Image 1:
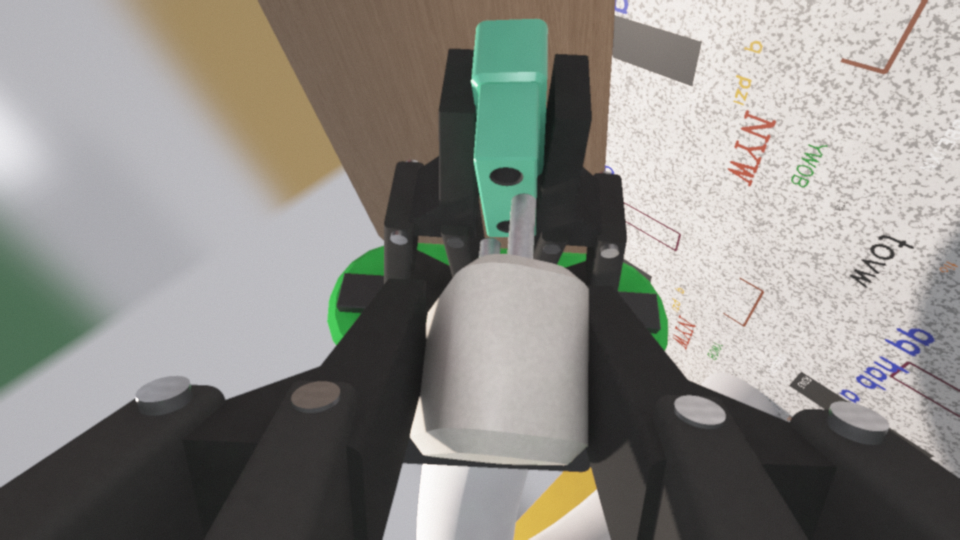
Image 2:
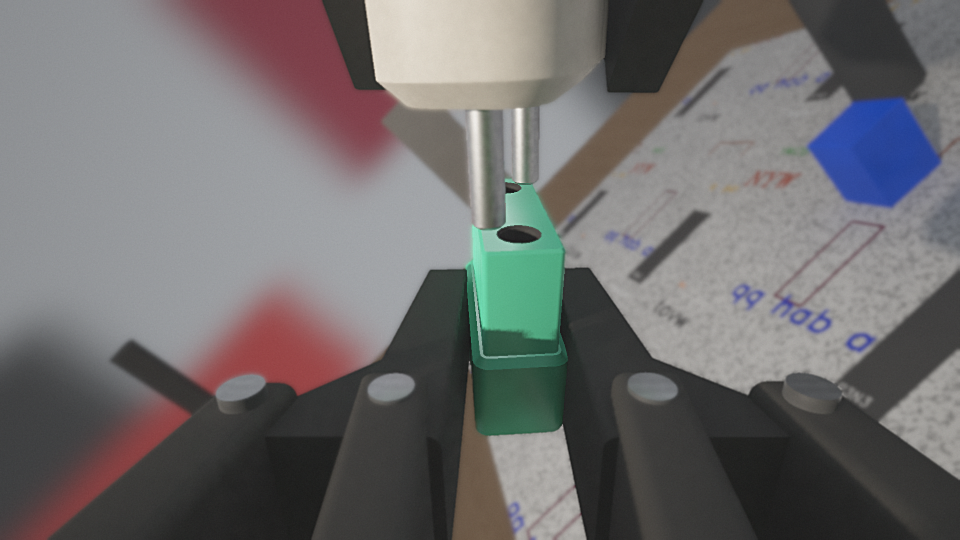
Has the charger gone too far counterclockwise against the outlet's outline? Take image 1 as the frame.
No
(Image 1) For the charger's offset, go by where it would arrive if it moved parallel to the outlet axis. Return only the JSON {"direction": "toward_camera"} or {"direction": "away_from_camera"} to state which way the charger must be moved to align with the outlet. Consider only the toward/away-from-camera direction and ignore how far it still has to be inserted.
{"direction": "toward_camera"}
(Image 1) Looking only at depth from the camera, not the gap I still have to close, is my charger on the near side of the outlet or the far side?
It's on the far side.
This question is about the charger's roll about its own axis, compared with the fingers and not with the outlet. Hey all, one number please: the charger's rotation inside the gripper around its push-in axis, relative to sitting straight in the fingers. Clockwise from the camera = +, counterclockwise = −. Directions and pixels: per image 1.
17°
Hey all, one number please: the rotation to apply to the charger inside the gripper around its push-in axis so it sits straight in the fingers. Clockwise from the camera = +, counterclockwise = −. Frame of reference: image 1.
-17°
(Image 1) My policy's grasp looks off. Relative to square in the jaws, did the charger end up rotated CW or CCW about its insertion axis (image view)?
CW
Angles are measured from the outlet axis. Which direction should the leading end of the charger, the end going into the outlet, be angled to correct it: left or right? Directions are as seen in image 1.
left
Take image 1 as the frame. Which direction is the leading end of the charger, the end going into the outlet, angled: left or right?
right
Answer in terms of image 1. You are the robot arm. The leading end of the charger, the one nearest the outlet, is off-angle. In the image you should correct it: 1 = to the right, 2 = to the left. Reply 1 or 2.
2
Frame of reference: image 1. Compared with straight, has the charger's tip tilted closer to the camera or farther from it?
Farther from the camera.
